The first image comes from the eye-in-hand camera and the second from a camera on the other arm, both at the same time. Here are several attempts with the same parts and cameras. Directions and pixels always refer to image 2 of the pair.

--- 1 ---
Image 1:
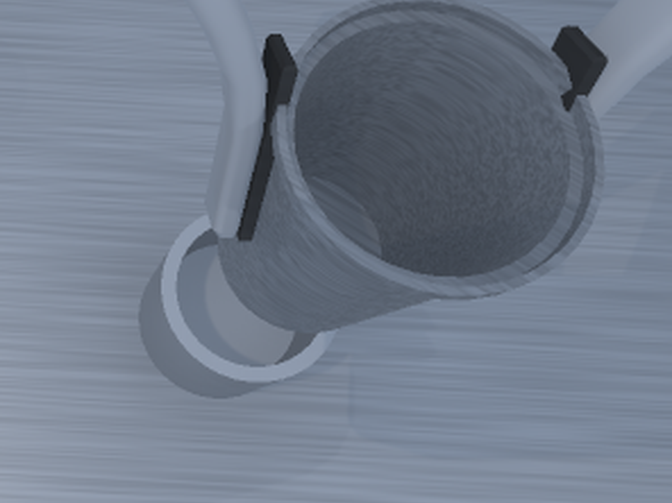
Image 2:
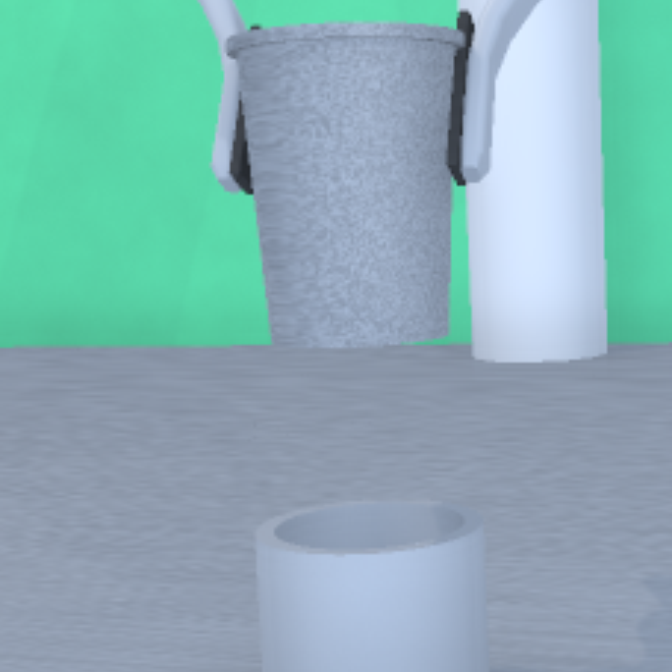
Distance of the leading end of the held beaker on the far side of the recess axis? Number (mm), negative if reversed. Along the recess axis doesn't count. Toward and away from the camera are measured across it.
0.0
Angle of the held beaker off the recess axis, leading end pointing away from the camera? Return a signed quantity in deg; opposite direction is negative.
0

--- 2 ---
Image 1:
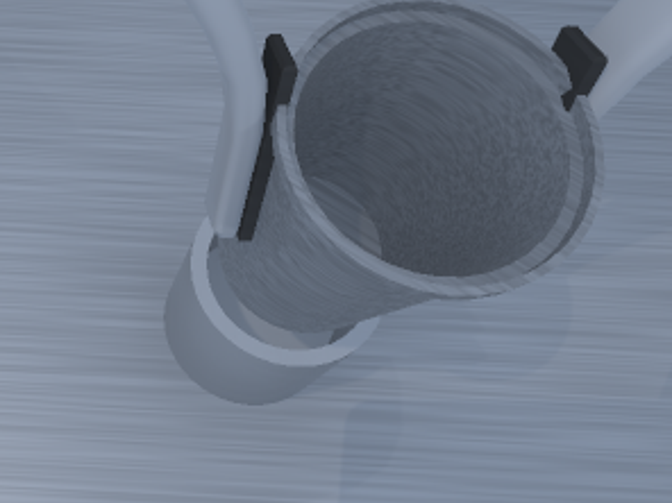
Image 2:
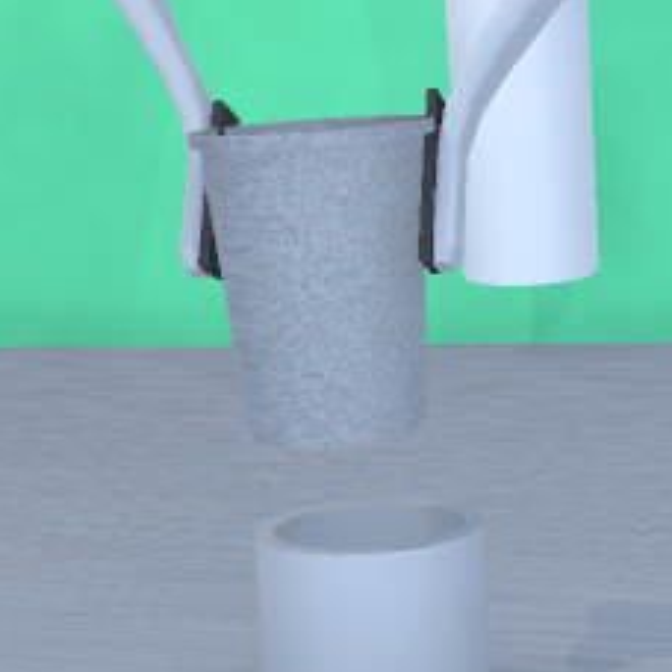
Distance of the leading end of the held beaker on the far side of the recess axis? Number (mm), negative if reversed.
-1.6
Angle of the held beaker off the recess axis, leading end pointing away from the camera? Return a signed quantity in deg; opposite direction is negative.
+7
